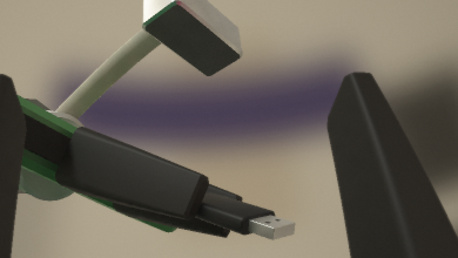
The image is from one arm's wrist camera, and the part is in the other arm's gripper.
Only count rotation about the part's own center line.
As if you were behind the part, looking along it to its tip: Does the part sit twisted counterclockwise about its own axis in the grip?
No
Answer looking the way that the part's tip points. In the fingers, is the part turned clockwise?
Yes
